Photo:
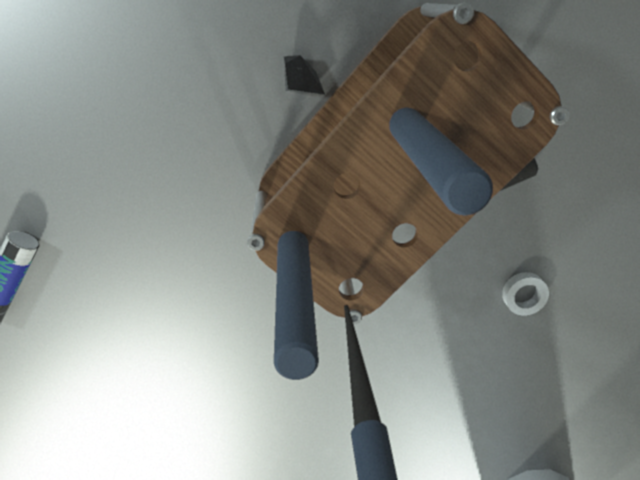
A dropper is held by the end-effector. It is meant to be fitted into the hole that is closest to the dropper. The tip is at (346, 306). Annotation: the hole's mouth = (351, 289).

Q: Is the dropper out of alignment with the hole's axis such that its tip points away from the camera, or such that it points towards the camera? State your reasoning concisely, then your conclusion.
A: Tip at (346, 306)
50 mm back along its center line: (366, 420)
If it were straight, that would be at (361, 387)
The difference has a component of 38.1 px away from the camera
At about 2.56 px/mm, that's 38.1 / 2.56 = 14.9 mm
Its back end leans asin(14.9 / 50) = 17° that way, so its tip points towards the camera
Final answer: Towards

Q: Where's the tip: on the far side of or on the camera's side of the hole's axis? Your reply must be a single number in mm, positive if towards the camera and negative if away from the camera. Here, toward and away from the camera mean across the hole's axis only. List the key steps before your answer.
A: Tip at (346, 306), hole at (351, 289)
Gap along the axis ≈ 6.7 mm
Pushed straight in, it lands at (344, 297)
Its miss has a component of 6.9 px away from the camera
Scale that way ≈ 2.22 px/mm
Offset = 6.9 / 2.22 = 3.1 mm
Final answer: -3.1
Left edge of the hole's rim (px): (339, 292)
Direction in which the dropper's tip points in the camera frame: [-0.10, -0.64, 0.76]
